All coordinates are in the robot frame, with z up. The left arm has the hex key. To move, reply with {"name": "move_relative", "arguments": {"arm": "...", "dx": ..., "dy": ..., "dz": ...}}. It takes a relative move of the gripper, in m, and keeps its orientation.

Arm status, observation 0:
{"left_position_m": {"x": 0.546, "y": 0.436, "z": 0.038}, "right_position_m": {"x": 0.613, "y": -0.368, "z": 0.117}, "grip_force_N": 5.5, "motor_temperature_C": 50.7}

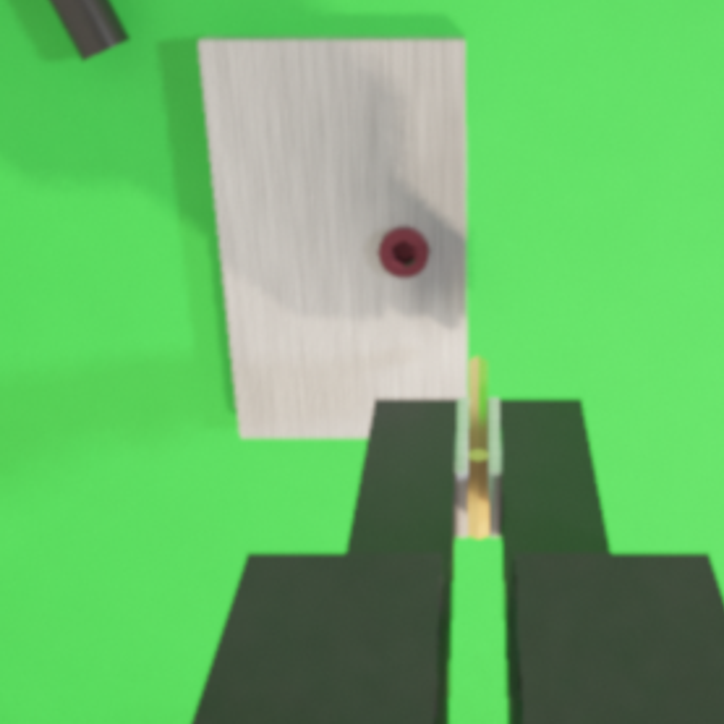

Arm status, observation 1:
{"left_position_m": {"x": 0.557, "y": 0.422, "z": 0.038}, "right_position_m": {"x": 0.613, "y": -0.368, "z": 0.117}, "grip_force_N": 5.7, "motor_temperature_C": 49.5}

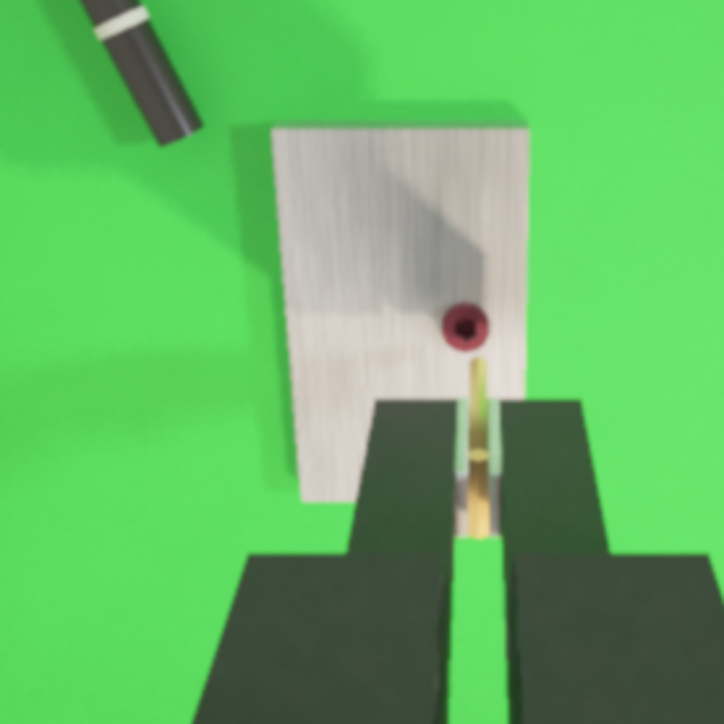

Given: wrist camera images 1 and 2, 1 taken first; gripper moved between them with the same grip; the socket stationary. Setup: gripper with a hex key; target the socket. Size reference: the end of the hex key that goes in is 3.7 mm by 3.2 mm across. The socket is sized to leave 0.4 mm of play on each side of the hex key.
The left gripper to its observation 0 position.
{"name": "move_relative", "arguments": {"arm": "left", "dx": -0.011, "dy": 0.014, "dz": 0.000}}

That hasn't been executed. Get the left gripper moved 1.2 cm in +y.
{"name": "move_relative", "arguments": {"arm": "left", "dx": 0.000, "dy": 0.012, "dz": 0.000}}
